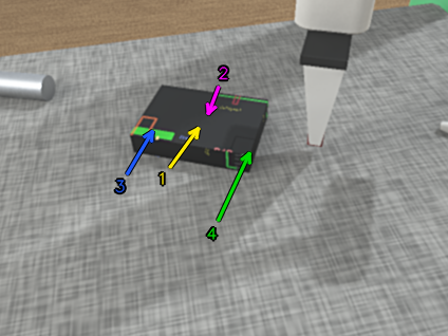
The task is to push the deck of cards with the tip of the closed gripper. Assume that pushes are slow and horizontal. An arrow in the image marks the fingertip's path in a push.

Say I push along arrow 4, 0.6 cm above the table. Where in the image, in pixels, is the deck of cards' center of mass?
(202, 125)

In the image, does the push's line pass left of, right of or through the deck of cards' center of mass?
Right of it

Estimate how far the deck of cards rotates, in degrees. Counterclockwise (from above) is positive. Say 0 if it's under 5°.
19
